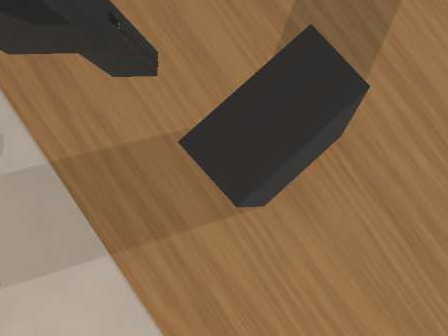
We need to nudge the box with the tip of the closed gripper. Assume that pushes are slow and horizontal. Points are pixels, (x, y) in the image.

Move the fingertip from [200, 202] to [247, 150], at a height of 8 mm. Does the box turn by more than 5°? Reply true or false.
true
